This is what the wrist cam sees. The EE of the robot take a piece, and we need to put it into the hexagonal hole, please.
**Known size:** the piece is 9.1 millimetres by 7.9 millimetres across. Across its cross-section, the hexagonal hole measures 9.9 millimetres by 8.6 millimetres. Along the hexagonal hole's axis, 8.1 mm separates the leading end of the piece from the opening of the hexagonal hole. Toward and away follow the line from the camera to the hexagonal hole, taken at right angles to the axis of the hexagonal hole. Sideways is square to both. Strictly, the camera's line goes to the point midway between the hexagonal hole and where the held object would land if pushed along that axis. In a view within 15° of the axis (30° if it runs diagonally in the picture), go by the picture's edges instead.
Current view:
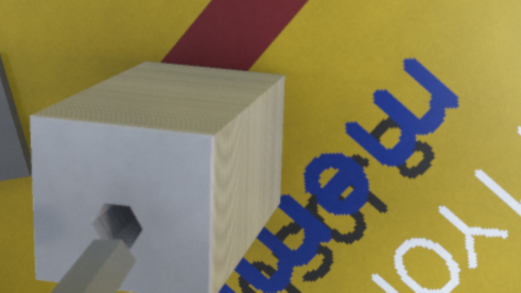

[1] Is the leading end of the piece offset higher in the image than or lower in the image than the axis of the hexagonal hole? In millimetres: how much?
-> 3.5 mm lower

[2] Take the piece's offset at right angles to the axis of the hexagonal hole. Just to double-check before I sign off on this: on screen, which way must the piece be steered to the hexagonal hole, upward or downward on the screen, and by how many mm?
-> Upward, 3.5 mm

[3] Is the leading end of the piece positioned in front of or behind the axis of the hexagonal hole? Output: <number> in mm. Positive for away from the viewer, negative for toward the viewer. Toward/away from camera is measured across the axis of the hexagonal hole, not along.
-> -1.5

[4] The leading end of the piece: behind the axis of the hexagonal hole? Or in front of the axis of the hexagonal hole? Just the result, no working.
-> in front

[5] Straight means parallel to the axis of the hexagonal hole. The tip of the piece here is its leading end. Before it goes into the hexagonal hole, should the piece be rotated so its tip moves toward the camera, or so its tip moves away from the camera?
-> It should be rotated so its tip moves toward the camera.

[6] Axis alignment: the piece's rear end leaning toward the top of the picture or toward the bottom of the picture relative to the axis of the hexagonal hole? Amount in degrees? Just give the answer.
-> 7° down

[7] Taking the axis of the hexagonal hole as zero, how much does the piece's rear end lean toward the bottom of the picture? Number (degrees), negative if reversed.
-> 7

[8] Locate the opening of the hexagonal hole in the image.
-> (117, 226)

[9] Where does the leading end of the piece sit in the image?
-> (109, 259)

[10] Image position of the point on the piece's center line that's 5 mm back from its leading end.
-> (97, 276)

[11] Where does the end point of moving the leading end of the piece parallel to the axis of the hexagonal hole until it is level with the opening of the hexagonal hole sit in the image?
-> (135, 234)

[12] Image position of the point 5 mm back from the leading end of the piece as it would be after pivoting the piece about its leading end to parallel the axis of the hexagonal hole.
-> (92, 276)
